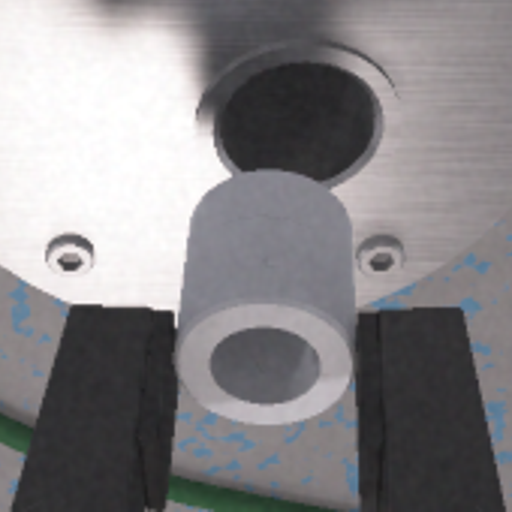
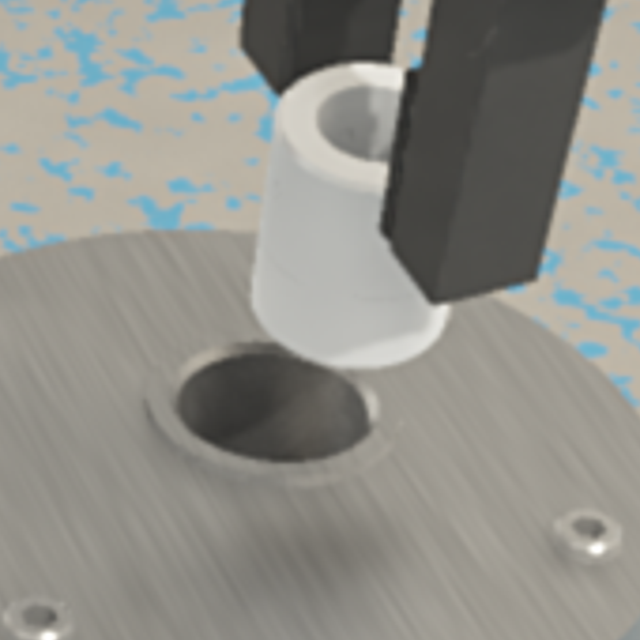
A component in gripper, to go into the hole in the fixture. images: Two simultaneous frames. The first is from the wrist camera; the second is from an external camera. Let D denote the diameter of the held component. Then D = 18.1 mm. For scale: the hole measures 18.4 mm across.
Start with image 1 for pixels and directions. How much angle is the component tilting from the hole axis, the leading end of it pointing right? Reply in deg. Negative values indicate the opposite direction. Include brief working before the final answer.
Leading end at x=270, y=235
20 mm back along its center line: x=265, y=359
If it were straight, that would be at x=291, y=366
The difference has a component of 23.9 px left
At about 10.13 px/mm, that's 23.9 / 10.13 = 2.4 mm
Its tail end leans asin(2.4 / 20) = 7° that way, so its leading end points right
=> 7
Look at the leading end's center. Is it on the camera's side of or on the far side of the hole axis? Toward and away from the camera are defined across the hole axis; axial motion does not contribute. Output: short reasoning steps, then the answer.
Image 1: leading end at x=270, y=235, hole at x=298, y=131
Image 2: leading end at x=348, y=302, hole at x=273, y=400
Let g be the gap along the axis, d the offset away from image 1's camera, and s the offset to the right in image 1
s ≈ -5.2 mm
In image 1 it looks 10.8 mm out along the axis: 0.62 g + 0.79 d + 0.02 s = 10.8
In image 2 it looks 5.8 mm across the axis (right is positive): 0.79 d - 0.61 s = 5.8
Solving: g = 13.3 mm, d = 3.3 mm
=> Far side
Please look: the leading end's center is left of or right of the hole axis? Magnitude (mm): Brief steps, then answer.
Leading end at x=270, y=235, hole at x=298, y=131
Gap along the axis ≈ 13.5 mm
Pushed straight in, it lands at x=258, y=160
Its miss has a component of 44.3 px left
Scale that way ≈ 8.54 px/mm
Offset = 44.3 / 8.54 = 5.2 mm
=> Left, 5.2 mm
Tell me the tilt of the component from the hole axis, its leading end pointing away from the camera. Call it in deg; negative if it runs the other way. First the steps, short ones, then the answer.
Leading end at x=270, y=235
20 mm back along its center line: x=265, y=359
If it were straight, that would be at x=291, y=366
The difference has a component of 8.8 px towards the camera
At about 6.69 px/mm, that's 8.8 / 6.69 = 1.3 mm
Its tail end leans asin(1.3 / 20) = 4° that way, so its leading end points away from the camera
=> 4
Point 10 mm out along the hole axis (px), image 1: x=309, y=185
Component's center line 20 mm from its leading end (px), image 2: x=375, y=132
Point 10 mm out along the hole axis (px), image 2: x=284, y=313
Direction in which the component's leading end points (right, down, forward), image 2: [-0.07, 0.71, 0.70]
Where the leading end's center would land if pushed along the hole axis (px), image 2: x=333, y=420
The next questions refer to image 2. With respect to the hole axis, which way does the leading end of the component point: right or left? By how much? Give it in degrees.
Left, 1°
